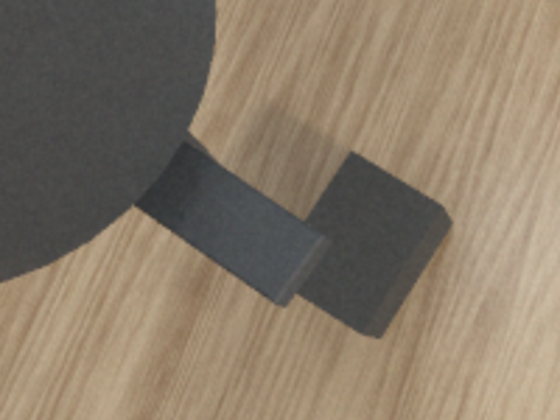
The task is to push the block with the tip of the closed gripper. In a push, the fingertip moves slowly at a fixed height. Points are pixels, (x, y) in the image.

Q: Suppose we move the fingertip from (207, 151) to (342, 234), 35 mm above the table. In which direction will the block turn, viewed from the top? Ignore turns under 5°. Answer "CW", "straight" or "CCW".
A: straight
